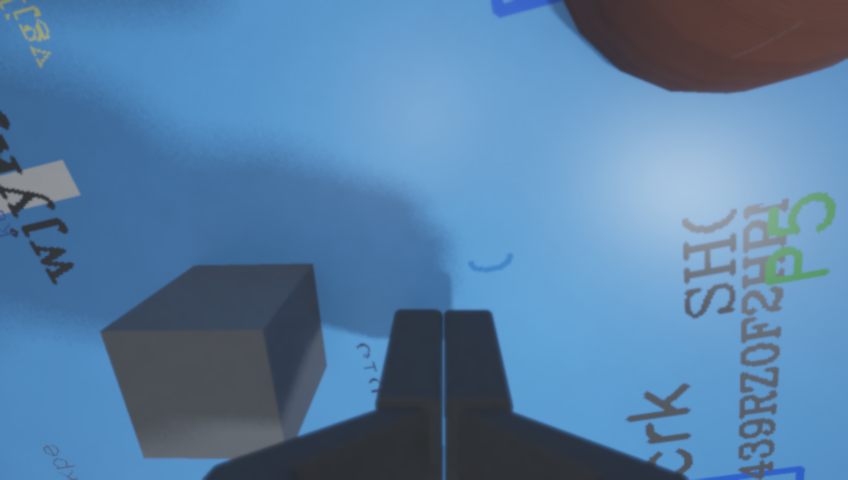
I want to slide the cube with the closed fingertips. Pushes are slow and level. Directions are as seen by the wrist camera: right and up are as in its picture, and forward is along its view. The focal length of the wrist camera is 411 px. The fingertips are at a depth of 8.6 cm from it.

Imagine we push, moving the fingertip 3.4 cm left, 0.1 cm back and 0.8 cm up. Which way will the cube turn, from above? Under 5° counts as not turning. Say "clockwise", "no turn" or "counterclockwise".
counterclockwise

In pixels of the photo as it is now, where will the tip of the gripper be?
(279, 307)

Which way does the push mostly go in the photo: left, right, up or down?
left

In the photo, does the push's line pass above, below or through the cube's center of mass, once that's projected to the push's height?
Above it
